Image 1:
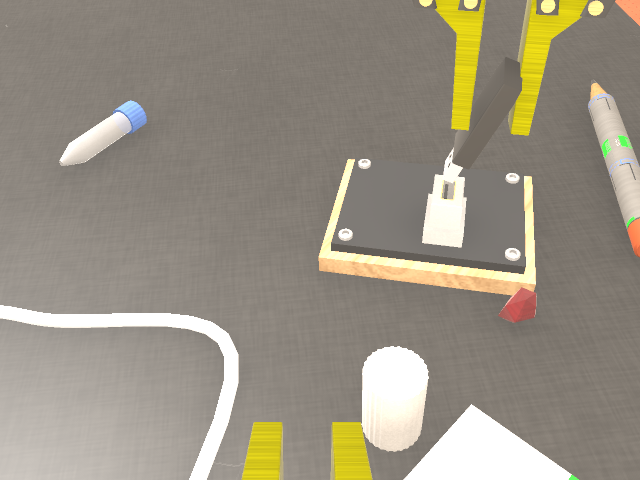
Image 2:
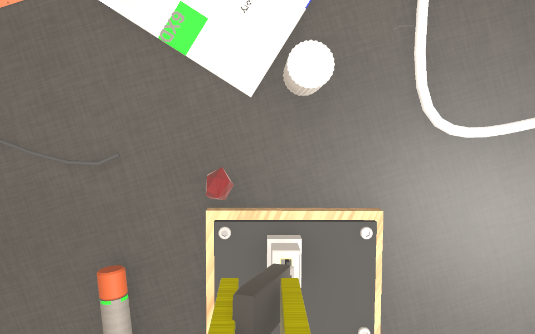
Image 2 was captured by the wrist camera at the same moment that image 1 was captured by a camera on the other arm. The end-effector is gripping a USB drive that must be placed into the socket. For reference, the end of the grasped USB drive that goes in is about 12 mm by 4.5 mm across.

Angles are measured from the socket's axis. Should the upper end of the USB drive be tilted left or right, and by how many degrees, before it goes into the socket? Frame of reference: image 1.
Left, 20 degrees

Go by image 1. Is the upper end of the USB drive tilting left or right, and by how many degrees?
Right, 20 degrees

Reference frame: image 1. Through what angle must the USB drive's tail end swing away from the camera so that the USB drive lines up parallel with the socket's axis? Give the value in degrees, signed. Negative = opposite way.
4

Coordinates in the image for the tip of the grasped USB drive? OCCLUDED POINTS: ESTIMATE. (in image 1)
[448, 172]

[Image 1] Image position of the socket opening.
[448, 189]

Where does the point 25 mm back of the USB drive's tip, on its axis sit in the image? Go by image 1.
[477, 128]

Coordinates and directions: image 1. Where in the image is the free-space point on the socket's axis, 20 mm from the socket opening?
[453, 151]

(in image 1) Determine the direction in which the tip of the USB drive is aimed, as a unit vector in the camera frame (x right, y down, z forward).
[-0.29, 0.59, 0.76]

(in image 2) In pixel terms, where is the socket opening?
[286, 272]

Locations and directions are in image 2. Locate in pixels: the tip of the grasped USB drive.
[289, 279]

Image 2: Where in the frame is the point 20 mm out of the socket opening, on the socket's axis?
[289, 288]

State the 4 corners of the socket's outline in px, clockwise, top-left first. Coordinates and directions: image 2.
[280, 259], [291, 259], [291, 285], [280, 285]

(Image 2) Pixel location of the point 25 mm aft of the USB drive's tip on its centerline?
[270, 296]

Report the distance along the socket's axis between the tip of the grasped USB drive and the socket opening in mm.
9 mm

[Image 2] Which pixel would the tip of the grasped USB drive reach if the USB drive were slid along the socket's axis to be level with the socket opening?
[287, 272]

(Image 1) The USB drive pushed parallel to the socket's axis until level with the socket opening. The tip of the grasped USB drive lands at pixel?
[446, 189]

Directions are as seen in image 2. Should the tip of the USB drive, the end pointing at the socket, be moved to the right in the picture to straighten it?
No

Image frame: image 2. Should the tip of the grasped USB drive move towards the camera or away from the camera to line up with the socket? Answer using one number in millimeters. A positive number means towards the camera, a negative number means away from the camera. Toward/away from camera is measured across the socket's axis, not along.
0
